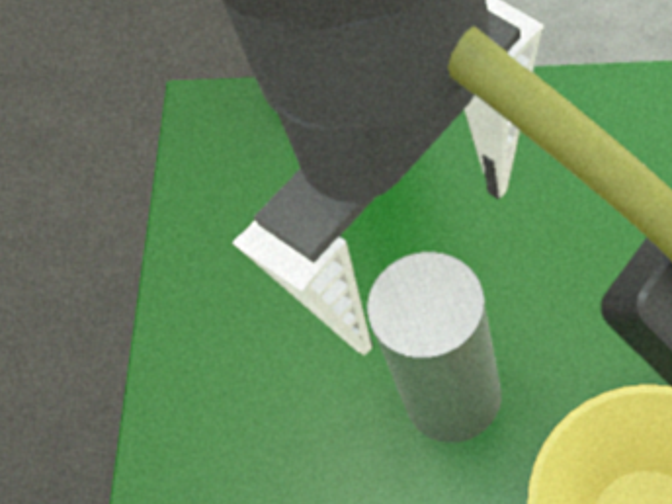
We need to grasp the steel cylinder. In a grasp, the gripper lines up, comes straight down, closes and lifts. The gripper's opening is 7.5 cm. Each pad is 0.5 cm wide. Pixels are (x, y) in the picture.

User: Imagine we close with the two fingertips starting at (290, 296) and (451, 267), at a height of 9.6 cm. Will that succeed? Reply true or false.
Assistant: false
